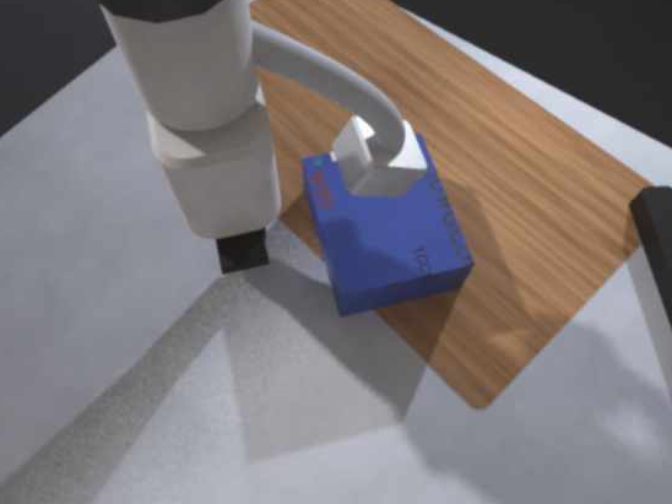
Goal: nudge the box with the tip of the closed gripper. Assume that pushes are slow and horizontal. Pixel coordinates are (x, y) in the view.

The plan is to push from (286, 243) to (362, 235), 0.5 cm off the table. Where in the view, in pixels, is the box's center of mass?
(381, 223)

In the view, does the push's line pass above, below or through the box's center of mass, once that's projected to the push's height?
Through it

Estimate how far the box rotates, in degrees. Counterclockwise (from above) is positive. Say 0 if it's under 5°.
0
